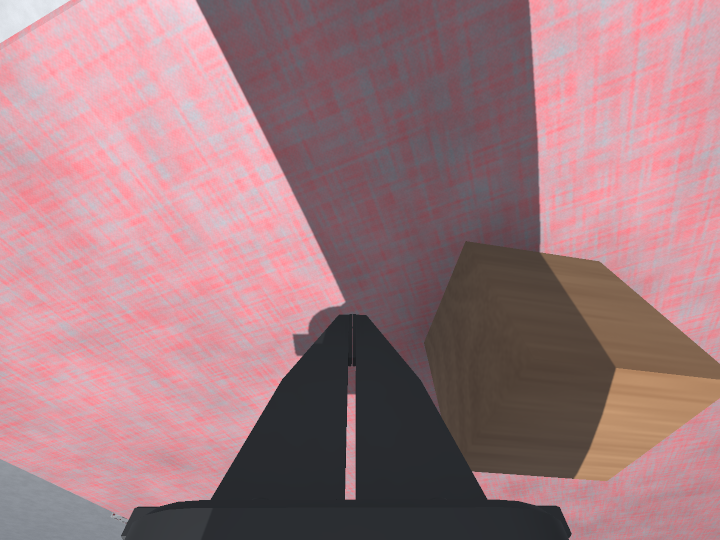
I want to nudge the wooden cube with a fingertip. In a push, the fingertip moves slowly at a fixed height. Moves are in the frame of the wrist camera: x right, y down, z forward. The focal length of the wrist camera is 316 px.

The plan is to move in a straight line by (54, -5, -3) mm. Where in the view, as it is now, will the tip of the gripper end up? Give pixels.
(481, 308)

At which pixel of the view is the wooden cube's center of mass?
(533, 356)

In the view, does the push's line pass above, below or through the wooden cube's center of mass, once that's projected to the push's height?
Above it

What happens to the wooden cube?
It slides, and turns clockwise by about 20° (seen from above).
